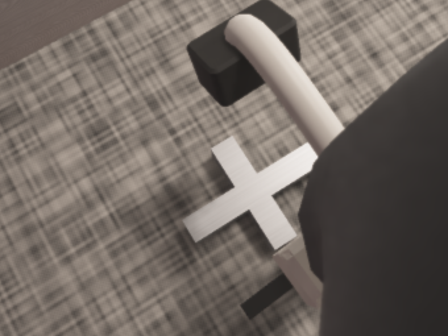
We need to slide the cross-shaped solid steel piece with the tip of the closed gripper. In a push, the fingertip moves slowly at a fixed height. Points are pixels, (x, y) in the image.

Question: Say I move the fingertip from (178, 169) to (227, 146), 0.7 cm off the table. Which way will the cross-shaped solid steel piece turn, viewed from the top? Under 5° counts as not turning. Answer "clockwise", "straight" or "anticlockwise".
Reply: clockwise
